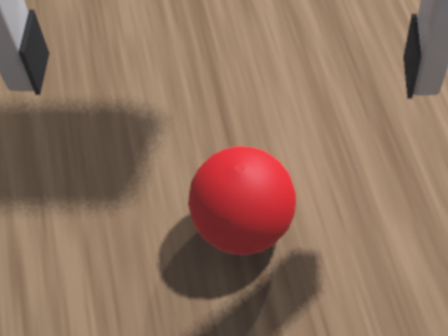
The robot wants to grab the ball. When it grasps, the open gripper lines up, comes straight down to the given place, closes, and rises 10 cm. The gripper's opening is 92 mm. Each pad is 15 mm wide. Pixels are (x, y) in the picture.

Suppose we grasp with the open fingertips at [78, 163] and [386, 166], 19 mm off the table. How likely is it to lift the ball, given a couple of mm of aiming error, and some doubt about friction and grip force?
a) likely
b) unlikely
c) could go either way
c
